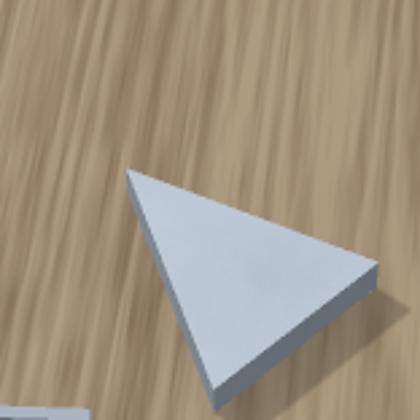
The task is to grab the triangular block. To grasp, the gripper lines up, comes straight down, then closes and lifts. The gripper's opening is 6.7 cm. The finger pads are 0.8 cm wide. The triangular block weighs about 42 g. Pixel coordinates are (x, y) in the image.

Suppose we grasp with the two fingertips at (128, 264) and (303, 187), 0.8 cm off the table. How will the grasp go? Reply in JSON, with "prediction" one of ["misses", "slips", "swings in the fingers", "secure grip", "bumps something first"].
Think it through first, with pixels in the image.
Way in: clear.
The fingers overlap it by 0.7 cm from their tips.
Width at the pads: 2.9 cm
Once gripped, the pads press on it about 25° from head-on.
Weight: about 42 g
Center of mass: (238, 283), 2.4 cm horizontally from the middle of where it's gripped
The pads can hold that.
Answer: {"prediction": "secure grip"}
